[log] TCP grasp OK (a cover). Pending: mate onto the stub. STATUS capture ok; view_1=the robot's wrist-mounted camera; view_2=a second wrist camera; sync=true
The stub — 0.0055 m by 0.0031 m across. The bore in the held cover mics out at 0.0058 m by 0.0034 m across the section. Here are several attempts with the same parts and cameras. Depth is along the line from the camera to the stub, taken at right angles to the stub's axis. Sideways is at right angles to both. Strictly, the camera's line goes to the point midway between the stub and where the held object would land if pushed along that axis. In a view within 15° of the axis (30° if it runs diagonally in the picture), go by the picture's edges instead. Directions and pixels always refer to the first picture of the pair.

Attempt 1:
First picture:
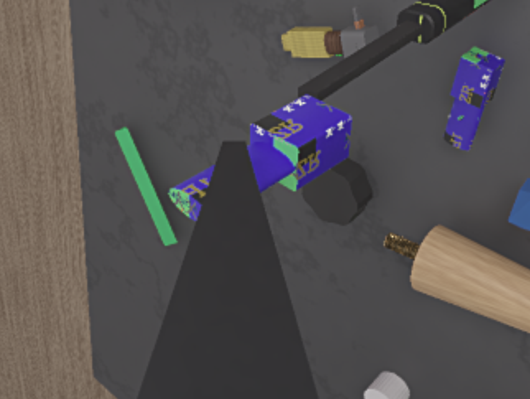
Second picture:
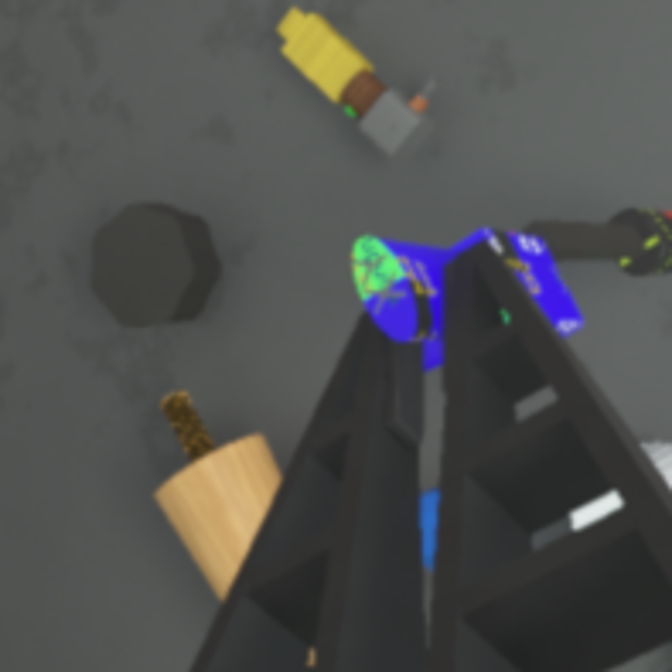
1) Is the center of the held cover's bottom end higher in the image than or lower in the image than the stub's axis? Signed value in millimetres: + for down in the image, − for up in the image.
8.2
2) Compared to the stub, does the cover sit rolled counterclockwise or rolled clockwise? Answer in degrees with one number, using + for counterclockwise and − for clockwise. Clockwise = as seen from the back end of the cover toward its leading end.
-5
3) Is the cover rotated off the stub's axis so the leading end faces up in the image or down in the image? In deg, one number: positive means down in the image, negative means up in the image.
3
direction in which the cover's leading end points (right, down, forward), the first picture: [0.71, -0.39, 0.59]

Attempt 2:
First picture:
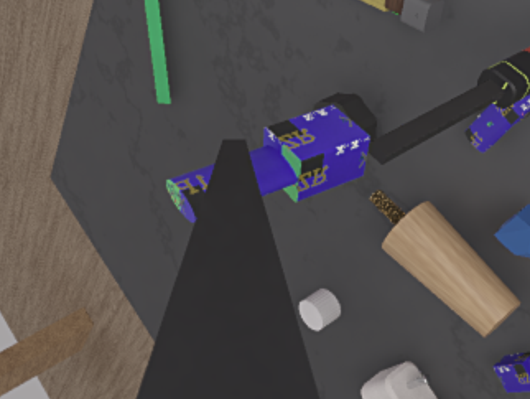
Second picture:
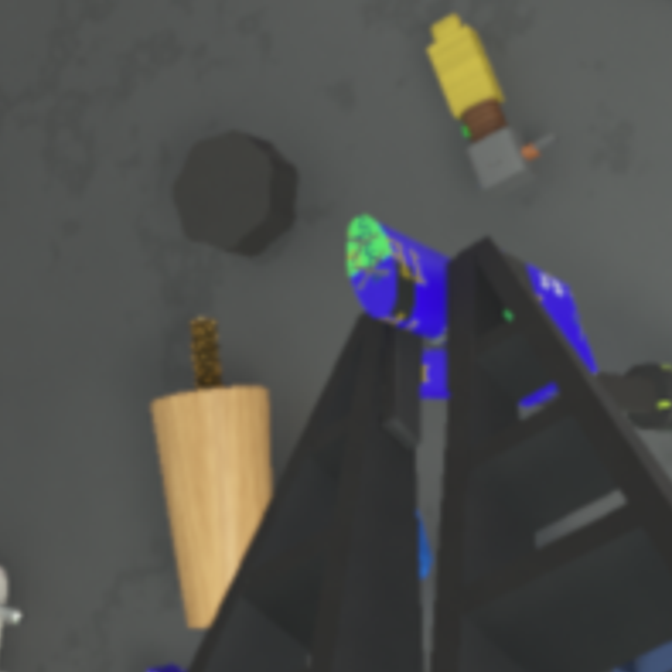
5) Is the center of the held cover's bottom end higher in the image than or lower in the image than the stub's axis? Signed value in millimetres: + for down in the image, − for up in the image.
-5.7
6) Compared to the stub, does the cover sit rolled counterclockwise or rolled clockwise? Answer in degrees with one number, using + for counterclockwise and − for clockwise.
13
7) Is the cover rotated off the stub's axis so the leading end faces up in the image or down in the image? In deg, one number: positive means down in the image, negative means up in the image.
6
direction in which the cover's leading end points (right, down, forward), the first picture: [0.86, -0.29, 0.43]

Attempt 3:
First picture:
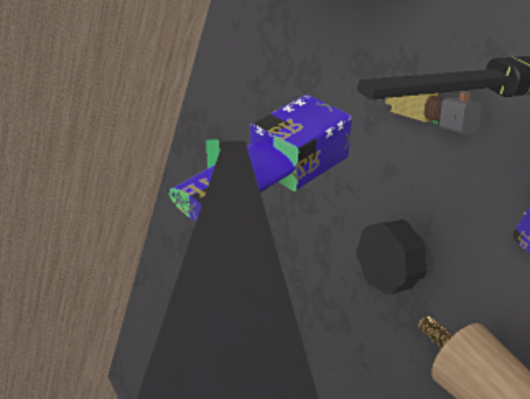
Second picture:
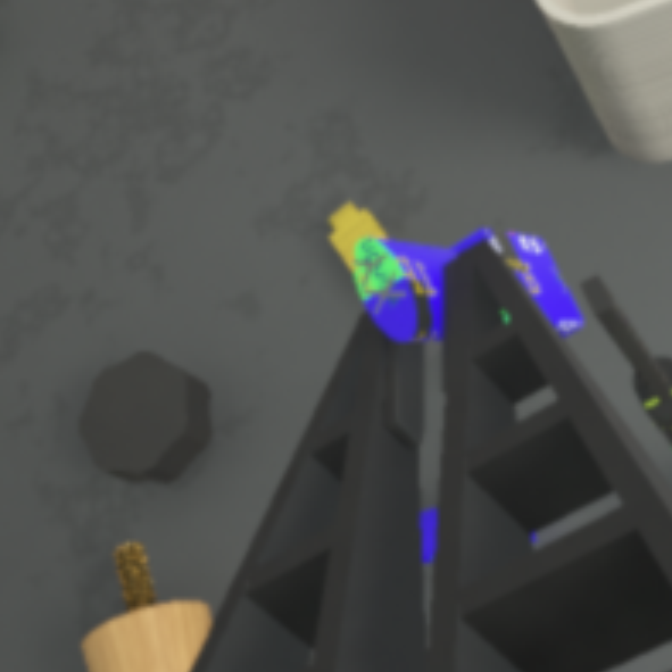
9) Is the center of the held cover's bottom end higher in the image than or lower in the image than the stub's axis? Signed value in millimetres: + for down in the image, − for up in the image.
7.3
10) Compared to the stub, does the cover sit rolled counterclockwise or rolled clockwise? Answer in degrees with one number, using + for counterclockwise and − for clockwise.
0
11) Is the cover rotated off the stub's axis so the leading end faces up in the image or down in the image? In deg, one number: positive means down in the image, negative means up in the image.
-17
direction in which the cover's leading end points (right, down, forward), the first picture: [0.71, -0.39, 0.59]

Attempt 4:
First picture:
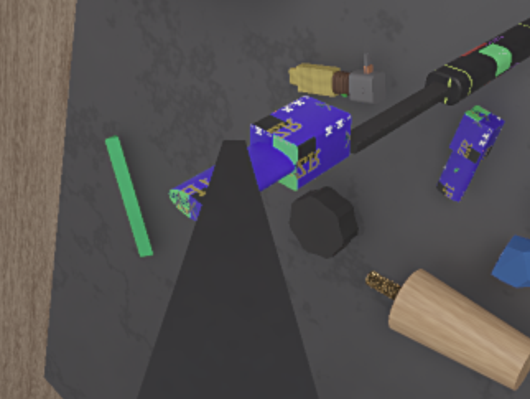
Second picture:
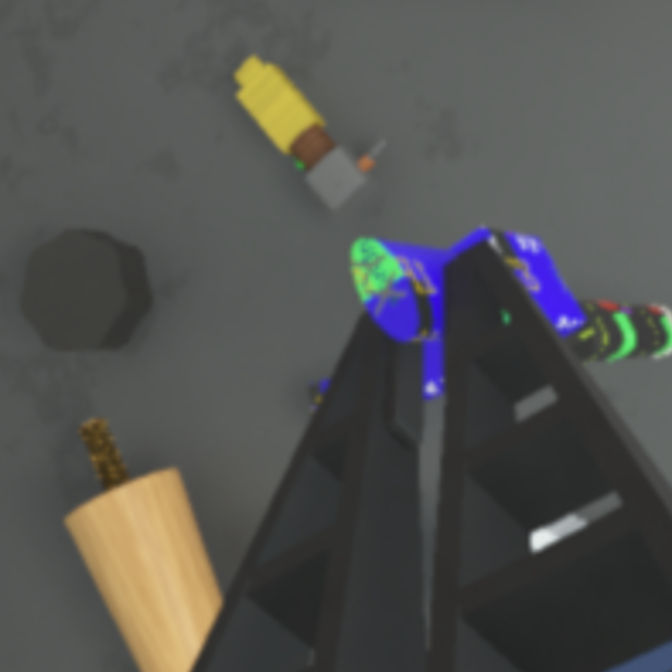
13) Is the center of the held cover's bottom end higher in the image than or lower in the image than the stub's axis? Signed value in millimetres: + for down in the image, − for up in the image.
-6.4
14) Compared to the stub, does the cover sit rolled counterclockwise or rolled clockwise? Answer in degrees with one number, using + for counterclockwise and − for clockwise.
3
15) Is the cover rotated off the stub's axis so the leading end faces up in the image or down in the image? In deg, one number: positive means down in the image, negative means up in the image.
-1
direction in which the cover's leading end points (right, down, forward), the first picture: [0.71, -0.39, 0.59]

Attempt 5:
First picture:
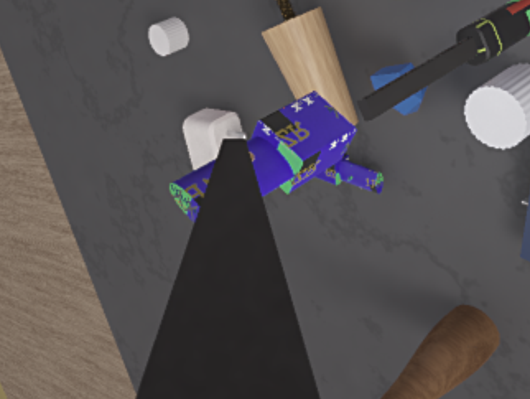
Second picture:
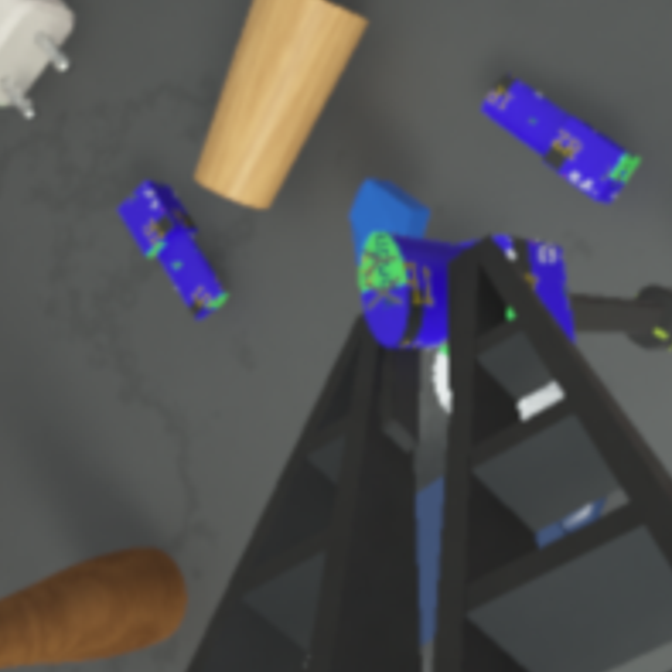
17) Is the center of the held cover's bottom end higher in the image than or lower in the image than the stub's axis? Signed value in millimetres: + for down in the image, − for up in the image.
-1.4
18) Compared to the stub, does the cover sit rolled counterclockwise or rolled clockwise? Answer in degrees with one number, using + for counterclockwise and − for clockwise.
35
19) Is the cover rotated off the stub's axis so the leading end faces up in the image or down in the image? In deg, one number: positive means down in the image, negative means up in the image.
0
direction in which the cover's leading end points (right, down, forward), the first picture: [0.72, -0.39, 0.58]

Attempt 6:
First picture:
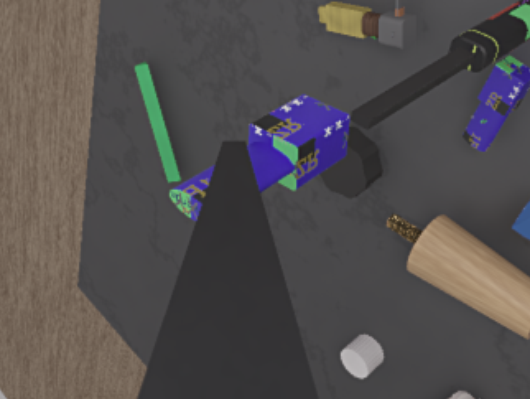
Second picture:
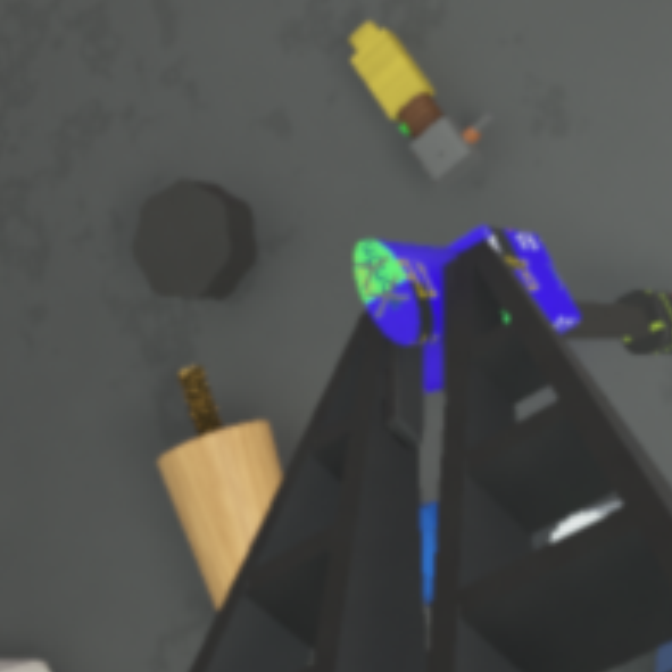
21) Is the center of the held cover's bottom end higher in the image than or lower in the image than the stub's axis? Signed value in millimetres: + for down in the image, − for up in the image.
-3.4
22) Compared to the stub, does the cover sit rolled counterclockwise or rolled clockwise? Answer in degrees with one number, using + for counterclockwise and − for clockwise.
5
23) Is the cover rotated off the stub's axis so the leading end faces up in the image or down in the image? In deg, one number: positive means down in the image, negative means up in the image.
-1
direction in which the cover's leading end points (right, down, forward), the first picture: [0.69, -0.39, 0.61]
